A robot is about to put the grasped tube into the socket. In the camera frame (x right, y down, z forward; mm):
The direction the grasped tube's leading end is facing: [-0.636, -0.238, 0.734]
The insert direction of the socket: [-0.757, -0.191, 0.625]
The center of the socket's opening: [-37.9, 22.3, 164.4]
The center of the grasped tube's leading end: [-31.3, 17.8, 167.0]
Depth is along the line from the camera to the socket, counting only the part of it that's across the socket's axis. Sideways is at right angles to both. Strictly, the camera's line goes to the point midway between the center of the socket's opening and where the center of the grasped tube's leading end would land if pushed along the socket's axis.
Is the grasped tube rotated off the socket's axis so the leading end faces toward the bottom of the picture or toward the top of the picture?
up
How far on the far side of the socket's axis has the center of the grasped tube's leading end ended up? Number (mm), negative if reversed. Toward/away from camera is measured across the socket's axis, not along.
4
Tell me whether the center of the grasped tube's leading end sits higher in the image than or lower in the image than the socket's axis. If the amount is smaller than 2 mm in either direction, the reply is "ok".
higher
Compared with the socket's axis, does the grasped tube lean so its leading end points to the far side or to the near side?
far side
